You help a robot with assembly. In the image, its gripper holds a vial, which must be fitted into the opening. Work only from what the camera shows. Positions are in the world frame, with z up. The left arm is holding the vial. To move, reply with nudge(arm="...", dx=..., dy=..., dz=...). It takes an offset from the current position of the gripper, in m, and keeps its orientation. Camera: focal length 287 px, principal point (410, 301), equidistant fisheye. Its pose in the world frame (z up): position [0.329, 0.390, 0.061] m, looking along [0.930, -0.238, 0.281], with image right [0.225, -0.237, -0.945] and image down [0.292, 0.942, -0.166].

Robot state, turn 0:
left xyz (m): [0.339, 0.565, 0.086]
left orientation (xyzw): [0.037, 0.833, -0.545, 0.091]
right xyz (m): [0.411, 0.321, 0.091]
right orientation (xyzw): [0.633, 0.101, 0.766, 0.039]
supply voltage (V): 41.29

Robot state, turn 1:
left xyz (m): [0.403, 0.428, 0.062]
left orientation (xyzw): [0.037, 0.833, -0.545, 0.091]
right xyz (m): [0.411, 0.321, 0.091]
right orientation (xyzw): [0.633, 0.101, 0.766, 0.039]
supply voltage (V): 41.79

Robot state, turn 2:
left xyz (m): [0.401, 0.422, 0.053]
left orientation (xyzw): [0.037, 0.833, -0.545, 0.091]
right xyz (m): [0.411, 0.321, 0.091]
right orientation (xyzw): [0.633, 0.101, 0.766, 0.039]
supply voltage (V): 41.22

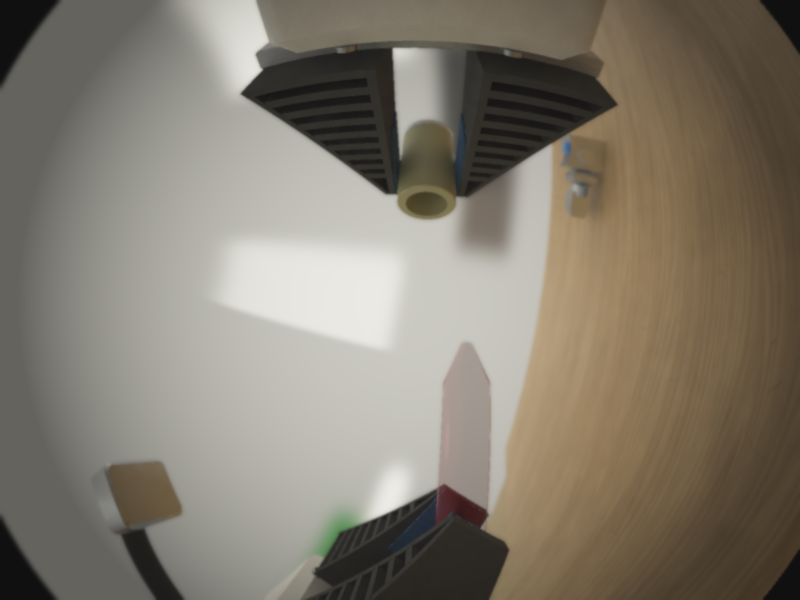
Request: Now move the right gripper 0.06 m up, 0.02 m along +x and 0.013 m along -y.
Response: nudge(arm="right", dx=0.020, dy=-0.013, dz=0.060)
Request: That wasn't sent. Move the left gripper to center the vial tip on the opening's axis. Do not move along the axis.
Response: nudge(arm="left", dx=-0.002, dy=0.002, dz=0.013)
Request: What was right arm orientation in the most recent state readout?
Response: [0.633, 0.101, 0.766, 0.039]
